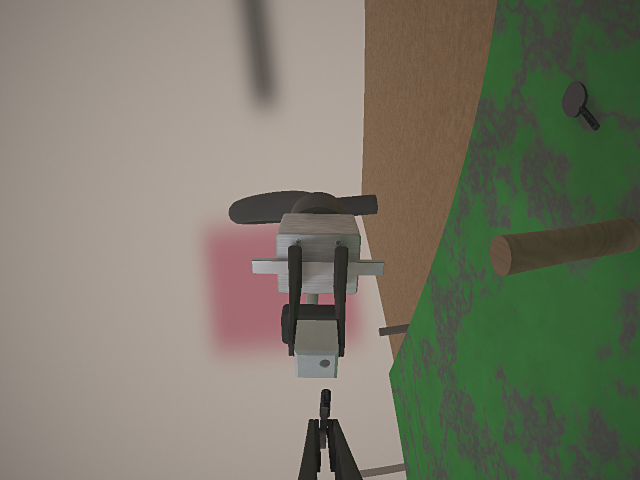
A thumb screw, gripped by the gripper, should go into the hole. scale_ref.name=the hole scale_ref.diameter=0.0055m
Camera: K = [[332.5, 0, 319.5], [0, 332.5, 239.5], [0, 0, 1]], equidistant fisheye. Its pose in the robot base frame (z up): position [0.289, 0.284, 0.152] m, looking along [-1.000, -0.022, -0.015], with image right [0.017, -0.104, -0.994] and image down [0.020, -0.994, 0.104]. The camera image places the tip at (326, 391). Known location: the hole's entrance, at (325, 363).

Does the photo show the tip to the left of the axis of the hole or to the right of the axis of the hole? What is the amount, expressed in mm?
Right, 0.2 mm

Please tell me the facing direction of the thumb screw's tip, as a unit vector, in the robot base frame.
[-0.93, 0.35, -0.12]

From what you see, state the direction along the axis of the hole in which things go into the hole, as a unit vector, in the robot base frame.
[-0.94, 0.34, -0.05]

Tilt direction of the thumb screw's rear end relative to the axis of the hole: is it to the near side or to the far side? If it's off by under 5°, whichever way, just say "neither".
neither

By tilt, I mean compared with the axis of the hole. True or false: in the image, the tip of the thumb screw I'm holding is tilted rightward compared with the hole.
True

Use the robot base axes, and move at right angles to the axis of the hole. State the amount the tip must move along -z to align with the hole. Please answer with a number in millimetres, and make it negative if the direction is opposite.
-0.2

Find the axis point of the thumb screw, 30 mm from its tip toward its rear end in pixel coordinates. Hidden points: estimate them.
(322, 441)

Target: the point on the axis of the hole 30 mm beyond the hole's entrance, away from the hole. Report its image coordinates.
(326, 405)

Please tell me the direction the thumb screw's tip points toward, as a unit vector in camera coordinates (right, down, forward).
[0.06, -0.38, 0.92]

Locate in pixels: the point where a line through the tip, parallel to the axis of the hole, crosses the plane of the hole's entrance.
(325, 363)

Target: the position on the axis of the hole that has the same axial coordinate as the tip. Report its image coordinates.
(325, 391)
